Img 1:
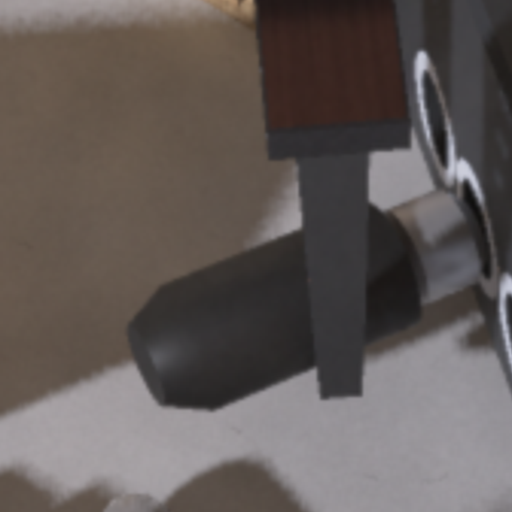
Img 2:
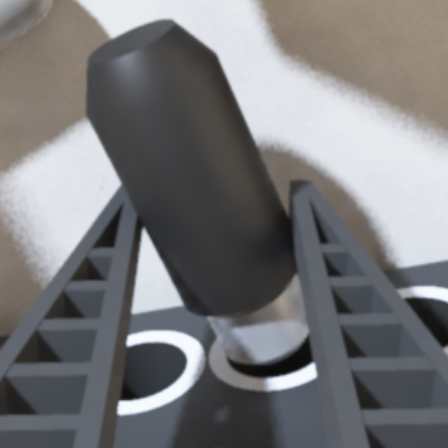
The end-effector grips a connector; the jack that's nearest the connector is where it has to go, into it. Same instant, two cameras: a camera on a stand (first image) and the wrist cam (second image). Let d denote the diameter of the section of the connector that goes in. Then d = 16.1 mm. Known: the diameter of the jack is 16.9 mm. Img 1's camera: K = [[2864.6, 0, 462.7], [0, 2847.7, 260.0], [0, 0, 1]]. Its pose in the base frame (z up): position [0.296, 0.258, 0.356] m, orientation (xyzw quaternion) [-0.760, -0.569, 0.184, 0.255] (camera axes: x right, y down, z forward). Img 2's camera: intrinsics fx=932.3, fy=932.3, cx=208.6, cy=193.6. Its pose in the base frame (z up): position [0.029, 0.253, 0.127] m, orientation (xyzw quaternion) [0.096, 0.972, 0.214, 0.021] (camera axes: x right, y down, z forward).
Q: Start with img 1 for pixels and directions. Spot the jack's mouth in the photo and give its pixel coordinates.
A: (477, 228)
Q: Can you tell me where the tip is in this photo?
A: (469, 230)
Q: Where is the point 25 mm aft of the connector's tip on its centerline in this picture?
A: (327, 289)
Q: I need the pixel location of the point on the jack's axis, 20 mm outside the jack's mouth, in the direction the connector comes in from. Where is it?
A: (354, 257)
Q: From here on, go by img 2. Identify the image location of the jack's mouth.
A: (275, 347)
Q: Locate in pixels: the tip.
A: (273, 341)
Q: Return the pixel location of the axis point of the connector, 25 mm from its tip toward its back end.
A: (215, 218)
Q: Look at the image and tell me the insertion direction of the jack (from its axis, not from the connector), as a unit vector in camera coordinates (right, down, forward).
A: [0.20, 0.89, 0.41]
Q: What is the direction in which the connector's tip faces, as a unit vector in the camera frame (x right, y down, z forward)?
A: [0.39, 0.83, 0.39]
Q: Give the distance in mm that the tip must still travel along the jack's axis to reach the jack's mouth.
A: 1.3 mm
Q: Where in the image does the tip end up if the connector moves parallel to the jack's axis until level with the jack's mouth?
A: (275, 348)
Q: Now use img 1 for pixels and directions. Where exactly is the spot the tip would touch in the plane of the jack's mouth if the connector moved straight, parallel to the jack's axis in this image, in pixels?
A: (477, 228)
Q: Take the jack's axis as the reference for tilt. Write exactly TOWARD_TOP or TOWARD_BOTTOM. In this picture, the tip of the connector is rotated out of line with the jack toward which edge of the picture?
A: TOWARD_TOP
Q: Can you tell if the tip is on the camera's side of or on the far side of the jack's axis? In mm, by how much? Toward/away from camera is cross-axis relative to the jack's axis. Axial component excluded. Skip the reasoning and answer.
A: 0.2 mm to the camera's side
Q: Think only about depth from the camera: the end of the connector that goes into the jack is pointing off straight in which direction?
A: Away from the camera
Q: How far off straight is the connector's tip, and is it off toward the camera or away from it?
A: 7°, away from the camera
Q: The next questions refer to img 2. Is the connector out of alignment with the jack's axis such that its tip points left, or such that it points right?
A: right
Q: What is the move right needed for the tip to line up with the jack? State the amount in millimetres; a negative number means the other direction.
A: +0.1
